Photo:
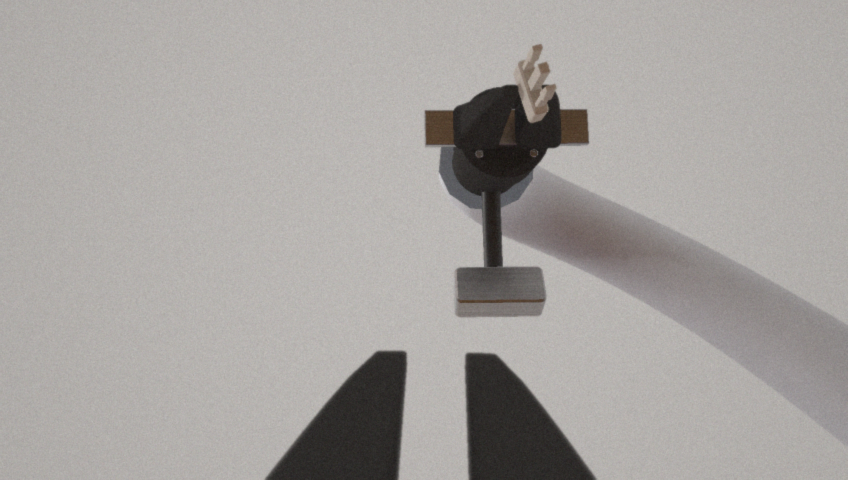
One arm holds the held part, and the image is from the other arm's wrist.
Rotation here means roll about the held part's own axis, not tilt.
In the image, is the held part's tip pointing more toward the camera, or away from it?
Toward

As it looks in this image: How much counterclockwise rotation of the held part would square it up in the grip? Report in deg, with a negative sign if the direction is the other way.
-16

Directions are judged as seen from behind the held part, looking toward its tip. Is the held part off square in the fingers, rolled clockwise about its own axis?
Yes

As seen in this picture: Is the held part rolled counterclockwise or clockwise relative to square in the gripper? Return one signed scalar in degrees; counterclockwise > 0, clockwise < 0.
16
